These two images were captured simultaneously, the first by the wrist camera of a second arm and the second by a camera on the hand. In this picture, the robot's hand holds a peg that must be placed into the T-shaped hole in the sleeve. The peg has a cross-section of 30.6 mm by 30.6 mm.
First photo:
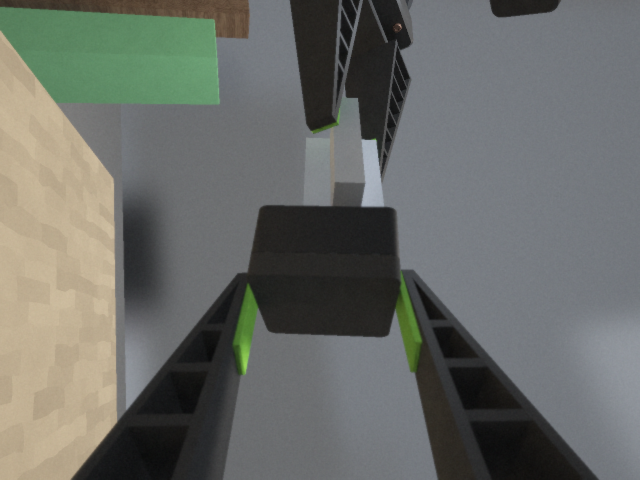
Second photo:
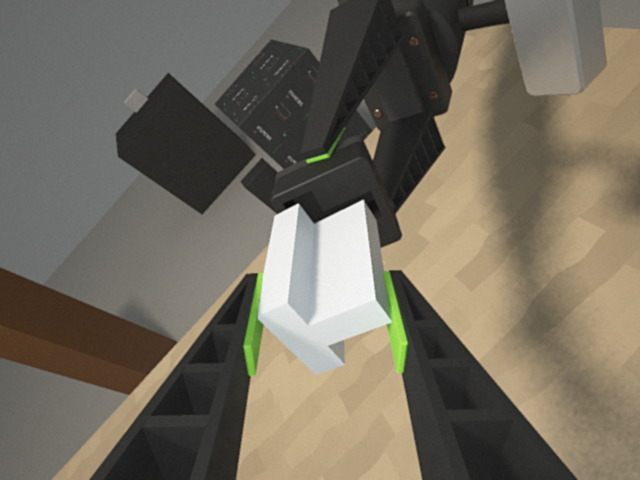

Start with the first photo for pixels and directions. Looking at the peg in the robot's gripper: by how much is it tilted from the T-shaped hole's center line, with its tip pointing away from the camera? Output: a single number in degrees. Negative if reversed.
-3
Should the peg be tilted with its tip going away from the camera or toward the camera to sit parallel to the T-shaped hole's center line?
away
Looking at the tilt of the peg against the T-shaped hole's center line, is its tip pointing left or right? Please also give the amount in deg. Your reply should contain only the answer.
right, 3 degrees
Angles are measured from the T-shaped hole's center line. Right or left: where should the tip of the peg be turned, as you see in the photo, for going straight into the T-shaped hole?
left
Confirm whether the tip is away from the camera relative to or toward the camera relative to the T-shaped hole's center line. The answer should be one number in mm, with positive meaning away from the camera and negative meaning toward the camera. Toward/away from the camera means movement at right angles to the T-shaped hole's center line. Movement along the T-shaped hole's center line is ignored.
0.2
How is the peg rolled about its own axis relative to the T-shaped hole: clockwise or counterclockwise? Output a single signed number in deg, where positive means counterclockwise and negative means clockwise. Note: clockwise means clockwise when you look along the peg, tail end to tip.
5
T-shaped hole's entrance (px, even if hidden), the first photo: (329,244)
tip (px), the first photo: (345,213)
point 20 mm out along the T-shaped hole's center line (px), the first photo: (331,198)
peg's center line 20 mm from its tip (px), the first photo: (344,174)
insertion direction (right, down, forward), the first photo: [-0.06, 0.82, -0.56]
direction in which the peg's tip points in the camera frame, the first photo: [-0.01, 0.79, -0.61]
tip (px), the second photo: (332,228)
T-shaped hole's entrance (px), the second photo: (338,220)
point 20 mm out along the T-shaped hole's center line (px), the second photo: (340,248)
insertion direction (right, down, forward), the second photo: [0.00, -0.55, 0.83]
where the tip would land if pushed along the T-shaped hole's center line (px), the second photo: (331,210)
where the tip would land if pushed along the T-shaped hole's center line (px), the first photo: (344,245)
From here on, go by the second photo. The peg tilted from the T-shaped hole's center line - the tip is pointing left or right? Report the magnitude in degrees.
right, 1 degree
